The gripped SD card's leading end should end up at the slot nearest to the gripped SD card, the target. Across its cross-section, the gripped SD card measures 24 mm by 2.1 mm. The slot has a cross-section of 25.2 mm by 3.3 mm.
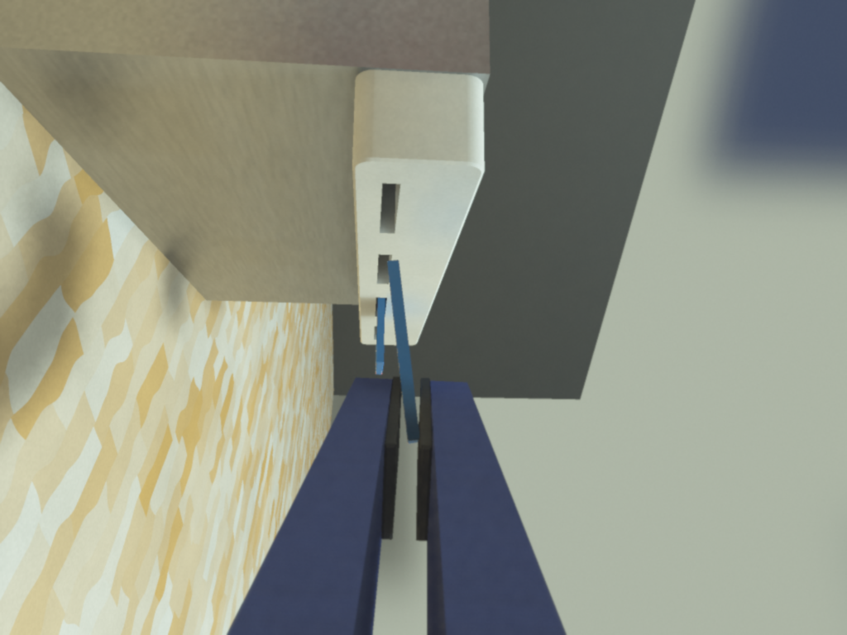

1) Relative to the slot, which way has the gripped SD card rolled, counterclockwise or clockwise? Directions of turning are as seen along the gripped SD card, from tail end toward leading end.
Counterclockwise

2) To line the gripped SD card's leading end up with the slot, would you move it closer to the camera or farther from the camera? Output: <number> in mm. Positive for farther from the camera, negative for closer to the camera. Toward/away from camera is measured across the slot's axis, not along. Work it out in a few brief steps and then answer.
Leading end at [394, 277], slot at [389, 210]
Gap along the axis ≈ 12.6 mm
Pushed straight in, it lands at [395, 217]
Its miss has a component of 6.7 px farther from the camera
Scale that way ≈ 1.91 px/mm
Offset = 6.7 / 1.91 = 3.5 mm
So: -3.5

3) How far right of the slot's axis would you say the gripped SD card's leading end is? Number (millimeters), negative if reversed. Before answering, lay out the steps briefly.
Leading end at [394, 277], slot at [389, 210]
Gap along the axis ≈ 12.6 mm
Pushed straight in, it lands at [395, 217]
Its miss has a component of 6.3 px right
Scale that way ≈ 5.04 px/mm
Offset = 6.3 / 5.04 = 1.2 mm
So: 1.2

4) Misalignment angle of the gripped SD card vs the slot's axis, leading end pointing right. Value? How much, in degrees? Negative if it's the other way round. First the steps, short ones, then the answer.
Leading end at [394, 277]
30 mm back along its center line: [412, 431]
If it were straight, that would be at [391, 432]
The difference has a component of 20.7 px right
At about 5.34 px/mm, that's 20.7 / 5.34 = 3.9 mm
Its tail end leans asin(3.9 / 30) = 7° that way, so its leading end points left
So: -7

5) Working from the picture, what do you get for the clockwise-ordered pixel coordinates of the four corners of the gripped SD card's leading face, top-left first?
[387, 260], [398, 259], [400, 292], [390, 293]

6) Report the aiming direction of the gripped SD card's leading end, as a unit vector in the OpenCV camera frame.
[-0.12, -0.97, 0.20]

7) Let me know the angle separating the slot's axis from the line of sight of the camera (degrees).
68°
